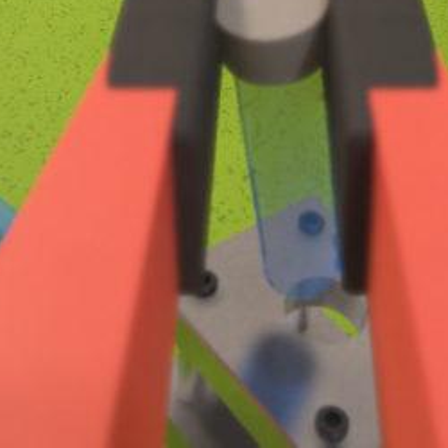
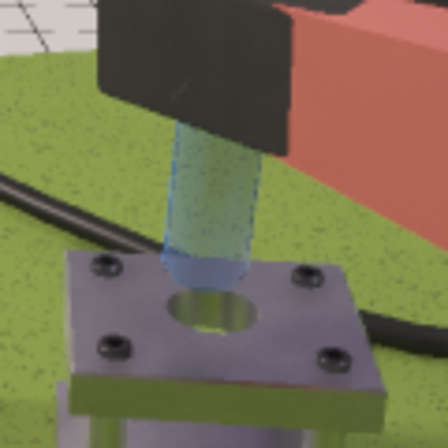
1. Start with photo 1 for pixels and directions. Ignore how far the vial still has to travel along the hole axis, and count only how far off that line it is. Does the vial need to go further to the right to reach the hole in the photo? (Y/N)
Y
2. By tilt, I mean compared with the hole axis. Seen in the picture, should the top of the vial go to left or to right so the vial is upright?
right
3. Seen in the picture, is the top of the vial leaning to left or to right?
left
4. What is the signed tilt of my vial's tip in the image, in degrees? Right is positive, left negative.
10°
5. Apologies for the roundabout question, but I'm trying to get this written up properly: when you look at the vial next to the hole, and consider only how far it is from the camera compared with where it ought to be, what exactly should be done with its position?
Move it farther from the camera
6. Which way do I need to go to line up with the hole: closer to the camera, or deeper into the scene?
Deeper into the scene.
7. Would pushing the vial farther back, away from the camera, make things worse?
No
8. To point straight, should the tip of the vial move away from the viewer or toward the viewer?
toward
